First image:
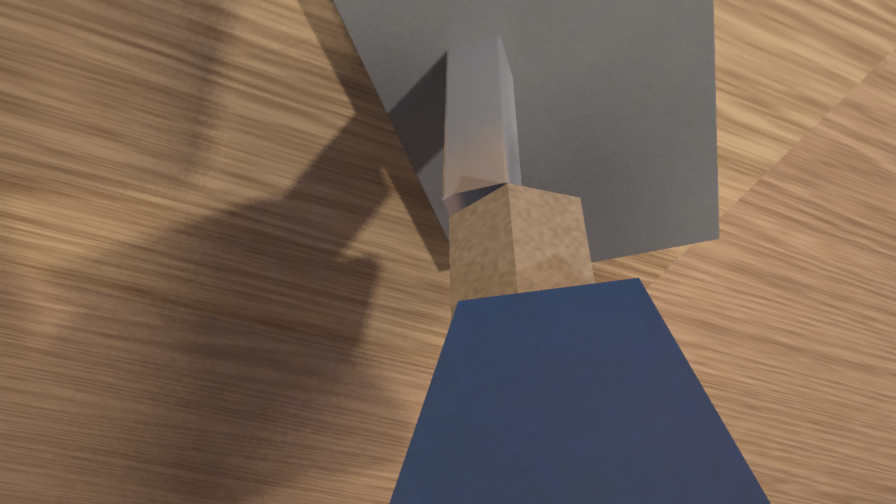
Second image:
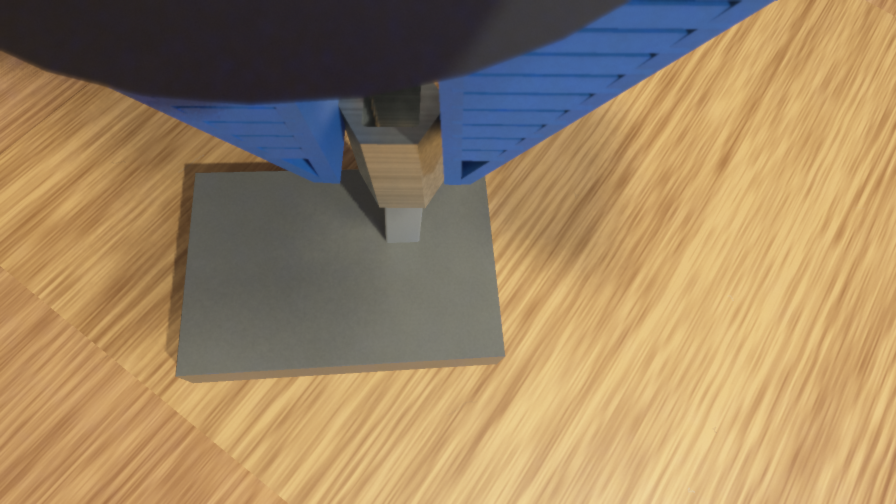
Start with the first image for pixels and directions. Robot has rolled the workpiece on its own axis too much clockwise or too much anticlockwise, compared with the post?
clockwise

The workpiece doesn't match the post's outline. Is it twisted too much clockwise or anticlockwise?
clockwise

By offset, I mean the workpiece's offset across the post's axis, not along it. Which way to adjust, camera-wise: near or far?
Far.

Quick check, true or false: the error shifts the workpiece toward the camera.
True

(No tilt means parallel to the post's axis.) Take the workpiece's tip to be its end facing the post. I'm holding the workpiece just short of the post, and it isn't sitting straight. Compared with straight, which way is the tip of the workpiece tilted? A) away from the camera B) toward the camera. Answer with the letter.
B

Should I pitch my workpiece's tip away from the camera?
Yes.

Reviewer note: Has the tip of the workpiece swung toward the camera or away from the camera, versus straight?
The tip has swung 6° toward the camera.

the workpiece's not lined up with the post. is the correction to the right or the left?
to the left

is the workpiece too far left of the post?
no

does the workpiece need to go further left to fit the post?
yes
